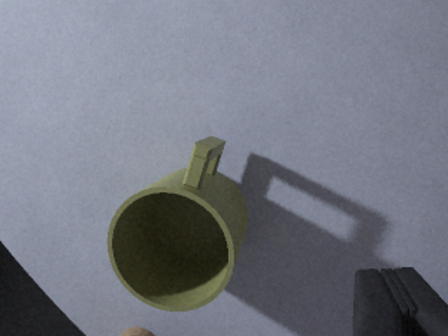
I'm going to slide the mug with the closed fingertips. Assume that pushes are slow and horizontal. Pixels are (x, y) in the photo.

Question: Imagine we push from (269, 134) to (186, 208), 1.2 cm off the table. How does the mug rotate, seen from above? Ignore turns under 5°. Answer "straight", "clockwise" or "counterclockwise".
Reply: counterclockwise
